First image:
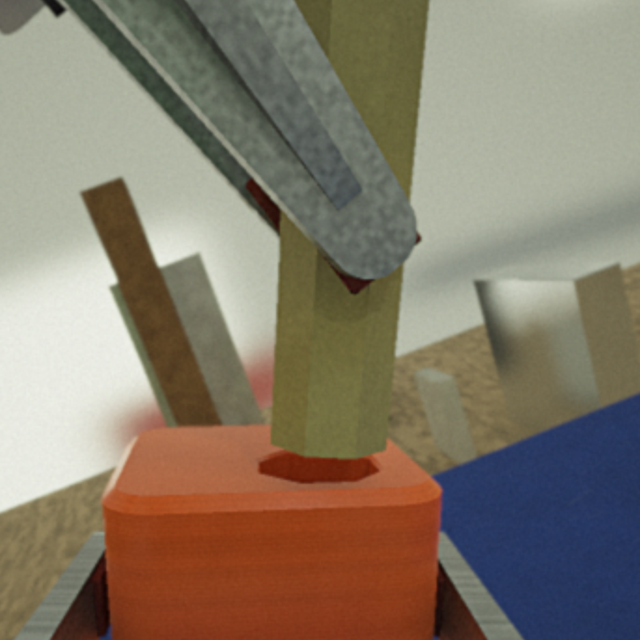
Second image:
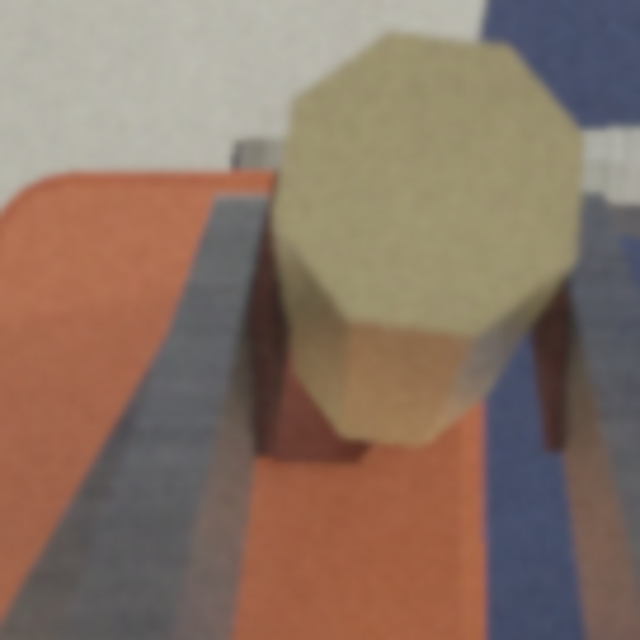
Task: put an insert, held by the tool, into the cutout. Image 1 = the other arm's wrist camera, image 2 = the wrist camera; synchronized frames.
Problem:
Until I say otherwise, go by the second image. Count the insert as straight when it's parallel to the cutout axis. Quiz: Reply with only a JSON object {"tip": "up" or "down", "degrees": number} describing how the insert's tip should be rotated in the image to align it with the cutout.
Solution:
{"tip": "up", "degrees": 3}
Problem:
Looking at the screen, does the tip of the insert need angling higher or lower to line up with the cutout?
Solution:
Higher
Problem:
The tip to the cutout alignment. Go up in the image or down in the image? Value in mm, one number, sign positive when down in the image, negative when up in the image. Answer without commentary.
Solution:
0
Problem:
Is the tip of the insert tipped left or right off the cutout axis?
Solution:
Left
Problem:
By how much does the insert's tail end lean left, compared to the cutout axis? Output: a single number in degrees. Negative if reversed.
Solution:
-3
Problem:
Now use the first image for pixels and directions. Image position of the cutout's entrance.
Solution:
(318, 463)
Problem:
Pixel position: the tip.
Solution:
(327, 440)
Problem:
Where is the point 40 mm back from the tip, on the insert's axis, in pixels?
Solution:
(351, 91)
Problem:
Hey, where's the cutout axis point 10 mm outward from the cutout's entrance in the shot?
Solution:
(318, 392)
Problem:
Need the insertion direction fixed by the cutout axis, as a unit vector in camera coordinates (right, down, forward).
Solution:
[0.01, 0.97, 0.23]
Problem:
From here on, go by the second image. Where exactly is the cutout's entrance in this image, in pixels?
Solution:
(315, 354)
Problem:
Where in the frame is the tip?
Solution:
(394, 345)
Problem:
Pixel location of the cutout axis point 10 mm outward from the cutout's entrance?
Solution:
(307, 339)
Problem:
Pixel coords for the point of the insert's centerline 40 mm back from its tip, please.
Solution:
(422, 220)
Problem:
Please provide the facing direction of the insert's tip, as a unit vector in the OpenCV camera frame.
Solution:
[-0.07, 0.38, 0.92]
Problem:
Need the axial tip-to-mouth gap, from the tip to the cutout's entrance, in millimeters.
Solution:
5 mm
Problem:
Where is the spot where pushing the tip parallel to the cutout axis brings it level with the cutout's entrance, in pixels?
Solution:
(395, 352)
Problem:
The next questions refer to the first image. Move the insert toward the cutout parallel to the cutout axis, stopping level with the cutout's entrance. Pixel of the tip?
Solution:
(326, 477)
